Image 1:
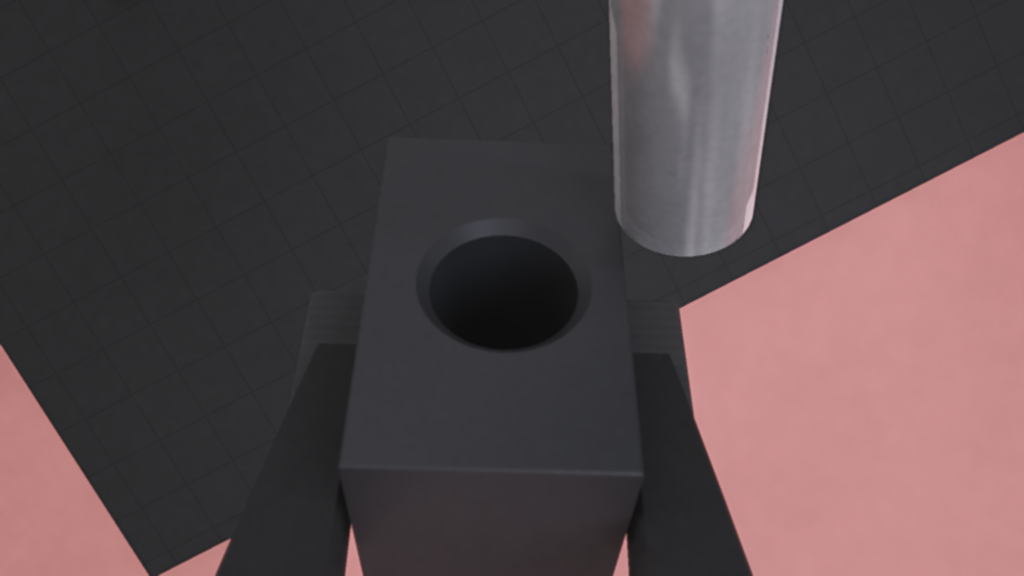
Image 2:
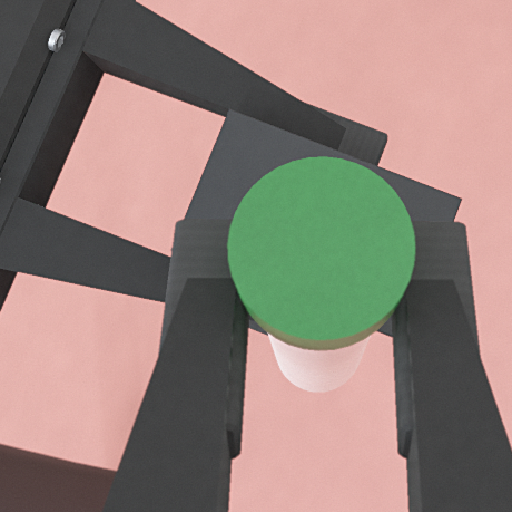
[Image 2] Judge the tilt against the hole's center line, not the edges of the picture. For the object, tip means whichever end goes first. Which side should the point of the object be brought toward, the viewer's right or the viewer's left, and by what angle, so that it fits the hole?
The viewer's right, 2°
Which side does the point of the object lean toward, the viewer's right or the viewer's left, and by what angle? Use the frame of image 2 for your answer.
The viewer's left, 2°
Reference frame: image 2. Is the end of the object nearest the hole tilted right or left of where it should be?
left
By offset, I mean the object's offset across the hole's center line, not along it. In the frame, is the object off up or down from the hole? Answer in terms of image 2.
down
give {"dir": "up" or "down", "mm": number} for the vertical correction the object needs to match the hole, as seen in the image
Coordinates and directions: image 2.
{"dir": "up", "mm": 24.6}
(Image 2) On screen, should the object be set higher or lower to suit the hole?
higher
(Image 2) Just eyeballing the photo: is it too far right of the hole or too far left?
It's too far right.
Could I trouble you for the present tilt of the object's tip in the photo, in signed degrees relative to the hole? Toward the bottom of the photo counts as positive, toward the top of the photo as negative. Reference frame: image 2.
+8°
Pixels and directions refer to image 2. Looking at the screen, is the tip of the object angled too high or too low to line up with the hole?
Too low
